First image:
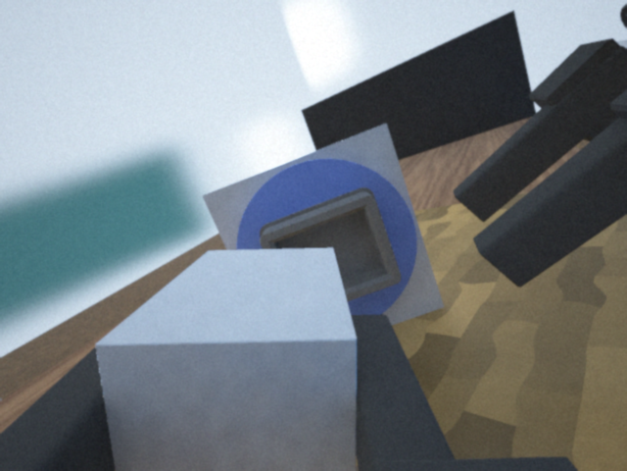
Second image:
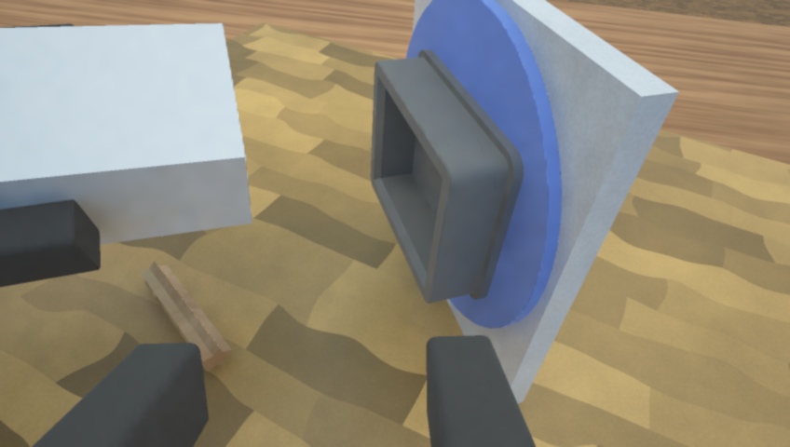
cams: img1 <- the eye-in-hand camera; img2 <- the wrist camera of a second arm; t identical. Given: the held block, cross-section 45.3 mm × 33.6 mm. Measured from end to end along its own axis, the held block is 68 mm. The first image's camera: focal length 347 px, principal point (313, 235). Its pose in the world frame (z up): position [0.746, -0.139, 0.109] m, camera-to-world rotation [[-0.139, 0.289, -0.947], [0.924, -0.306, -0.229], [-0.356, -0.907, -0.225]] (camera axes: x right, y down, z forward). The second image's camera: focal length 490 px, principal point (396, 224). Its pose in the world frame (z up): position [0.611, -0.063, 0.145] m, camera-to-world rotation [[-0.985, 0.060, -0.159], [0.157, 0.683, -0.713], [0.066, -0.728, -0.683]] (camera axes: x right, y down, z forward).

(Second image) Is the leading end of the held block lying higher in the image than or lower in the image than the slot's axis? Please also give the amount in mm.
higher, 20.9 mm
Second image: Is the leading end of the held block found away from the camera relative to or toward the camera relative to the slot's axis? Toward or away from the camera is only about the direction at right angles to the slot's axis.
away
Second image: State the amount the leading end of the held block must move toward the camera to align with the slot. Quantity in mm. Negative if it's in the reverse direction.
13.1
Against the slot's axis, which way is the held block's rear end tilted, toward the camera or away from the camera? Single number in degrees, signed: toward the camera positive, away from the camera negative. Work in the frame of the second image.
2
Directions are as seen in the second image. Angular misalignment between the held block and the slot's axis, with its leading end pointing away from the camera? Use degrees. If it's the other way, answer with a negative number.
2
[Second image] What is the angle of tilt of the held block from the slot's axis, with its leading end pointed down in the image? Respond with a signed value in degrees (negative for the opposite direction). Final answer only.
2
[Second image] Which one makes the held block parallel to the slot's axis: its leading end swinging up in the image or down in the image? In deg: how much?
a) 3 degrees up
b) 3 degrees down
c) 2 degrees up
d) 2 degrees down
c
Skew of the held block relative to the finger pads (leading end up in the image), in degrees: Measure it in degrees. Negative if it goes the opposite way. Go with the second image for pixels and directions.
0
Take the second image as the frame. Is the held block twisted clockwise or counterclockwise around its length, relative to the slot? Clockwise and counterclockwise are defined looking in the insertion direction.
clockwise
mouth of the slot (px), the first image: (331, 259)
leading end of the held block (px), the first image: (272, 292)
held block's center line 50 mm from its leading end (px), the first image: (249, 370)
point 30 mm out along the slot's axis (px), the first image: (336, 282)
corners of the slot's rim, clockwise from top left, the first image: (273, 243), (365, 209), (388, 275), (300, 307)
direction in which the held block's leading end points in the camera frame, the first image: [-0.01, -0.20, 0.98]
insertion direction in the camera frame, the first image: [-0.01, -0.24, 0.97]
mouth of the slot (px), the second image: (400, 179)
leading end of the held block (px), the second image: (238, 126)
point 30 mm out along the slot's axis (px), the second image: (297, 195)
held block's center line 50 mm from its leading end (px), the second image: (34, 143)
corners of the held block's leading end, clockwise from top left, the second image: (222, 23), (245, 156), (252, 223), (232, 105)
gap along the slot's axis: 42.3 mm
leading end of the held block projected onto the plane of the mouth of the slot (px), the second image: (379, 111)
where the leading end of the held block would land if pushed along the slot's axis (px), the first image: (281, 258)
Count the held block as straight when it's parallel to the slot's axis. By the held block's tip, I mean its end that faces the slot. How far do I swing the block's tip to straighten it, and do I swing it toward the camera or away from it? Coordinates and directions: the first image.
2°, toward the camera
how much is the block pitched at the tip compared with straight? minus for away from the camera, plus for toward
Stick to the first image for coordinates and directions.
-2°
